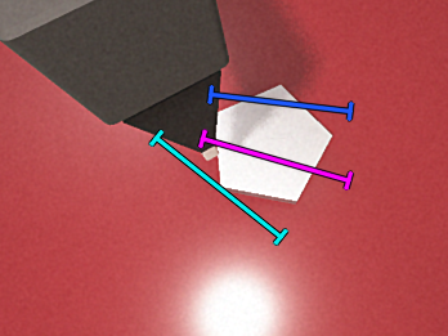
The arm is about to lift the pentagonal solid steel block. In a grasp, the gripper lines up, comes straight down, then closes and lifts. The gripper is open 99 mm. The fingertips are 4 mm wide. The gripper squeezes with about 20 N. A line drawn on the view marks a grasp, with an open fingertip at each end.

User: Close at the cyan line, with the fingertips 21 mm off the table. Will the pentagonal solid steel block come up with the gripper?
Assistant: No
